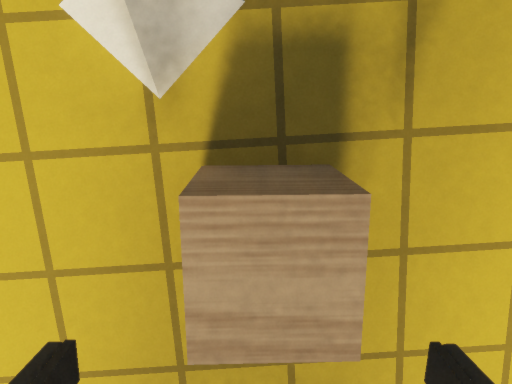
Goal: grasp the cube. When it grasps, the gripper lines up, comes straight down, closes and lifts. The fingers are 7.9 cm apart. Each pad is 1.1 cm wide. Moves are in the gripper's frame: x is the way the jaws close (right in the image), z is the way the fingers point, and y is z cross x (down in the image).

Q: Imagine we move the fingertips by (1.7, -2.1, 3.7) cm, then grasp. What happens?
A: It's held firmly, and lifts cleanly.
